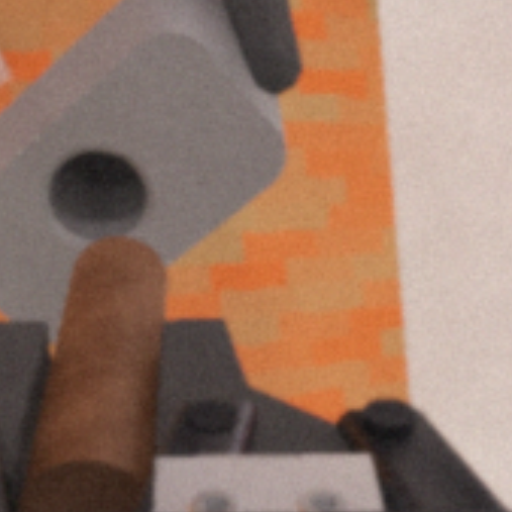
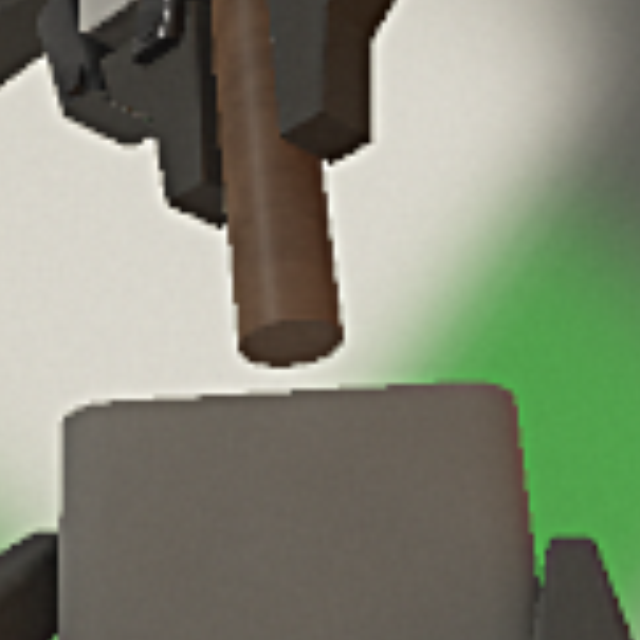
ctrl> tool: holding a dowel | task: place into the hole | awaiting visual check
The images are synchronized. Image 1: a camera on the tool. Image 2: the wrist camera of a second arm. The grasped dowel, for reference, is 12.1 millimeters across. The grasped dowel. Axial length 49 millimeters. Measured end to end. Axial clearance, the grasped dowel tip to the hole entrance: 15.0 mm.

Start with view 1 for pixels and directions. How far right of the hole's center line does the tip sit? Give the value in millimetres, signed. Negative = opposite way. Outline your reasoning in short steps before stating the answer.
Tip at (119, 280), hole at (97, 201)
Gap along the axis ≈ 15.0 mm
Pushed straight in, it lands at (125, 224)
Its miss has a component of 31.4 px right
Scale that way ≈ 7.42 px/mm
Offset = 31.4 / 7.42 = 4.2 mm
So: +4.2

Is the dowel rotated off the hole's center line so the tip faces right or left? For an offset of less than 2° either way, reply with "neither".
neither

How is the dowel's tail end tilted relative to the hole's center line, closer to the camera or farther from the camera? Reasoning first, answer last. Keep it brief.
If it were straight, the dowel would be seen about 31° from end-on
It's seen about 25° from end-on
Its tail end leans 31 - 25 = 6° closer to the camera, so its tip points farther from the camera
So: closer

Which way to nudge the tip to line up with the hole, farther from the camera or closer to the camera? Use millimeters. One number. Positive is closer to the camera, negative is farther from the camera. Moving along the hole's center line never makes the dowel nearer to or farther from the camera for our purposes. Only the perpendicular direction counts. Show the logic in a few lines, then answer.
View 1: tip at (119, 280), hole at (97, 201)
View 2: tip at (291, 343), hole at (299, 443)
Let g be the gap along the axis, d the offset away from view 1's camera, and s the offset to the right in view 1
s ≈ 4.2 mm
In view 1 it looks 9.2 mm out along the axis: 0.45 g + 0.89 d - 0.03 s = 9.2
In view 2 it looks 11.2 mm out along the axis: 0.9 g - 0.28 d - 0.35 s = 11.2
Solving: g = 15.0 mm, d = 2.9 mm
So: +2.9

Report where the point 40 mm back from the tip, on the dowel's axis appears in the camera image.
(95, 461)

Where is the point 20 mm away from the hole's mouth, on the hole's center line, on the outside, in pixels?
(85, 276)

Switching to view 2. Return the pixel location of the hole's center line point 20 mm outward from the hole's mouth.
(292, 281)

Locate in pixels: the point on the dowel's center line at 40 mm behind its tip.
(262, 55)

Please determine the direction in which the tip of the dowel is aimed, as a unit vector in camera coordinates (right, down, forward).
[0.19, 0.91, -0.36]

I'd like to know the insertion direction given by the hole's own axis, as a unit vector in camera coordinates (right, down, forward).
[0.14, 0.89, -0.43]

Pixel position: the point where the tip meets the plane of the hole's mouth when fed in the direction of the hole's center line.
(297, 464)
